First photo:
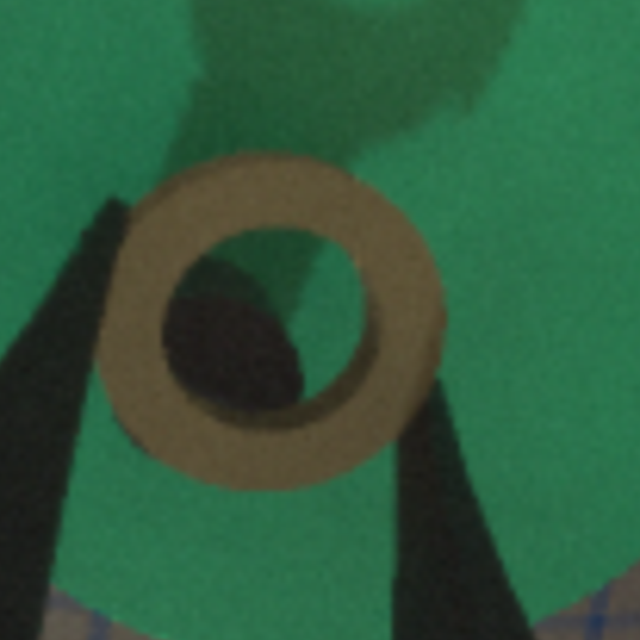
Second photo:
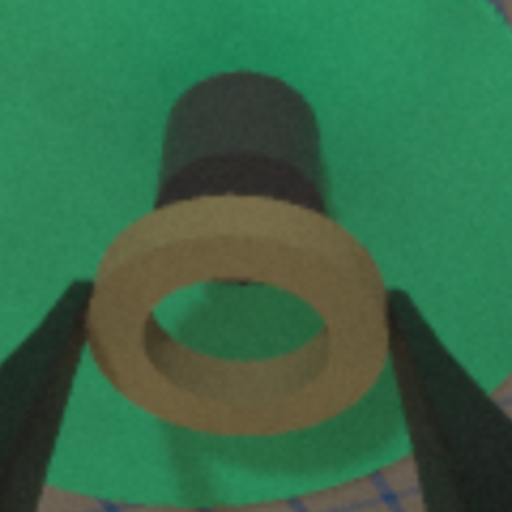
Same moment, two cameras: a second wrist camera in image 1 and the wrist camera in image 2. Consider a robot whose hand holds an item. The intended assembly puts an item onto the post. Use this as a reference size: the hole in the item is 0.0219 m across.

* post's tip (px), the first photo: [206, 385]
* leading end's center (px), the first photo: [260, 313]
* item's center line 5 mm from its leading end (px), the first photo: [269, 325]
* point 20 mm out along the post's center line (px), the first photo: [226, 450]
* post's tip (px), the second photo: [239, 221]
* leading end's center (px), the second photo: [239, 302]
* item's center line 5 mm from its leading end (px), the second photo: [237, 331]
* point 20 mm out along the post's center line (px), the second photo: [235, 336]
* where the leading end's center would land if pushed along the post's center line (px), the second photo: [240, 285]
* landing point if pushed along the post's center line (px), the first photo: [256, 305]
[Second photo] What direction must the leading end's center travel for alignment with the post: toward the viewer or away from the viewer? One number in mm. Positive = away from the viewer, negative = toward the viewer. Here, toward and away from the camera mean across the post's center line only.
-10.3
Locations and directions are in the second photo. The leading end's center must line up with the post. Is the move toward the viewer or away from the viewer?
toward
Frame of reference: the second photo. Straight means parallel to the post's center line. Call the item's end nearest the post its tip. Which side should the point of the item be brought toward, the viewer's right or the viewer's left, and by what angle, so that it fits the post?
The viewer's left, 2.1°
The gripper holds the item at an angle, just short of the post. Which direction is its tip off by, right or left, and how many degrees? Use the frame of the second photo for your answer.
Right, 2.1 degrees
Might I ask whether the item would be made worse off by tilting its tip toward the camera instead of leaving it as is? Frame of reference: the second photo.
Yes
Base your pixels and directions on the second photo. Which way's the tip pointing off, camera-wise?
Toward the camera.
